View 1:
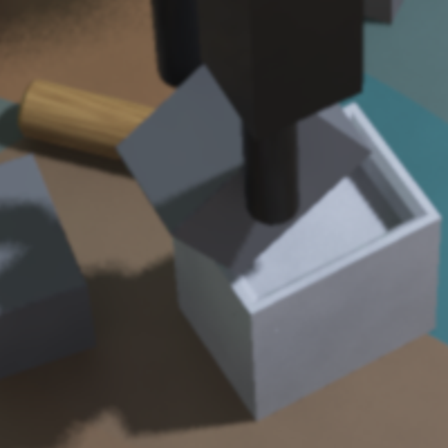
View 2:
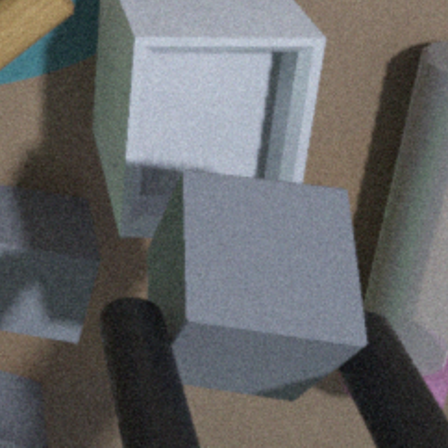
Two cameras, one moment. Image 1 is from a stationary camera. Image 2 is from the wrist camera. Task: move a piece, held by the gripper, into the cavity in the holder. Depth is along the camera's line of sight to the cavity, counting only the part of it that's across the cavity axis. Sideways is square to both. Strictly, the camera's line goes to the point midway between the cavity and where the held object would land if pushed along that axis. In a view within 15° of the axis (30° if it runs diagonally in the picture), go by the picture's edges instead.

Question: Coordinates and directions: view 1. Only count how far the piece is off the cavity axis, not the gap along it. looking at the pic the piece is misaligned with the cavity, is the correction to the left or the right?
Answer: to the right
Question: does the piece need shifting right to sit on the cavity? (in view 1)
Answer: yes
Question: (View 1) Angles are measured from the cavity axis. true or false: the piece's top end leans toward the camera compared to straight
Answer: true
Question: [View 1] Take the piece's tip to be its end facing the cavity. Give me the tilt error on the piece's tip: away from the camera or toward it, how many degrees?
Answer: Away from the camera, 11°
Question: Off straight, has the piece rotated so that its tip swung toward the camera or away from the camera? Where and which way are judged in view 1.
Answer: Away from the camera
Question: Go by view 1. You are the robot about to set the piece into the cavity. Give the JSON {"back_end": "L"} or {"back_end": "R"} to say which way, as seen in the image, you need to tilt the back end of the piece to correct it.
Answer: {"back_end": "R"}
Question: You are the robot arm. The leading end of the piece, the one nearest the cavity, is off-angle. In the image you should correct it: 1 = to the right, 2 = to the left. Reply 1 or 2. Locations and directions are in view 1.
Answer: 2
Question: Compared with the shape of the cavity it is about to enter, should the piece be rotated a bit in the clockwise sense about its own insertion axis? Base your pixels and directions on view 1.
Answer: No
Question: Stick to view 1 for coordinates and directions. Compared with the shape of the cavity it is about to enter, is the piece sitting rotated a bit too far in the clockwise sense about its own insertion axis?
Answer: Yes
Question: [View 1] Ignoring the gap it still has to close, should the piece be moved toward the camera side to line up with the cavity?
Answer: No
